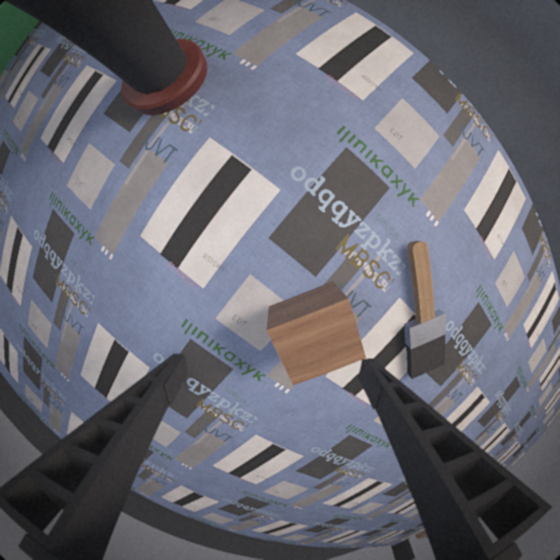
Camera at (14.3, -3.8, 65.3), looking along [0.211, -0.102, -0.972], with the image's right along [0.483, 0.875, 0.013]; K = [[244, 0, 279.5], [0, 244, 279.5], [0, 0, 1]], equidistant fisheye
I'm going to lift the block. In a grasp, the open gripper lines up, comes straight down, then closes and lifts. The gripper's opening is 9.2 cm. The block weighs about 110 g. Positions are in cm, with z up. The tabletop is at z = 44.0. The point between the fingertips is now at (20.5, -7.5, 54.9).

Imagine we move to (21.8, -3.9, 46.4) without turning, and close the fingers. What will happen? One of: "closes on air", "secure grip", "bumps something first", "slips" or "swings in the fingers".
slips
